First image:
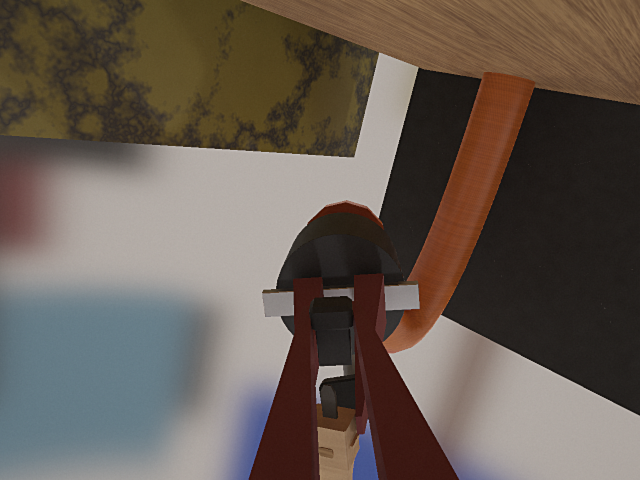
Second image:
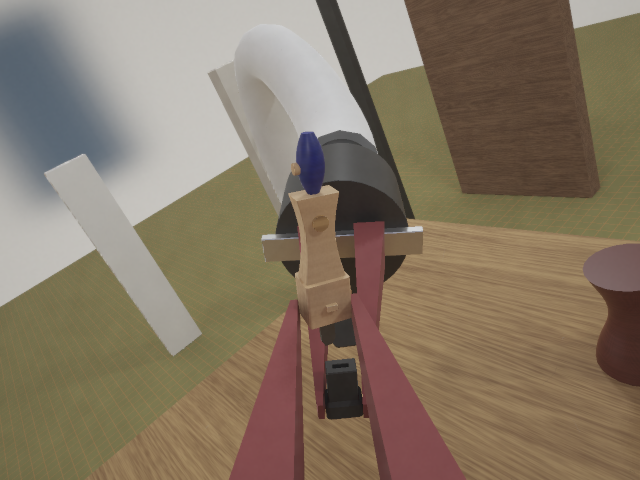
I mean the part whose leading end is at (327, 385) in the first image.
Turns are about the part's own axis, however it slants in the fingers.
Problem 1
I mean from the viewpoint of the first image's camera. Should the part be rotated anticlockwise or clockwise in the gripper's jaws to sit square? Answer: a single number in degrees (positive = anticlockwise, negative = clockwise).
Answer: 19
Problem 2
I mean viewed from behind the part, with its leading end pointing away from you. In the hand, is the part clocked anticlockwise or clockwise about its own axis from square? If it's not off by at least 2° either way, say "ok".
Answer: anticlockwise
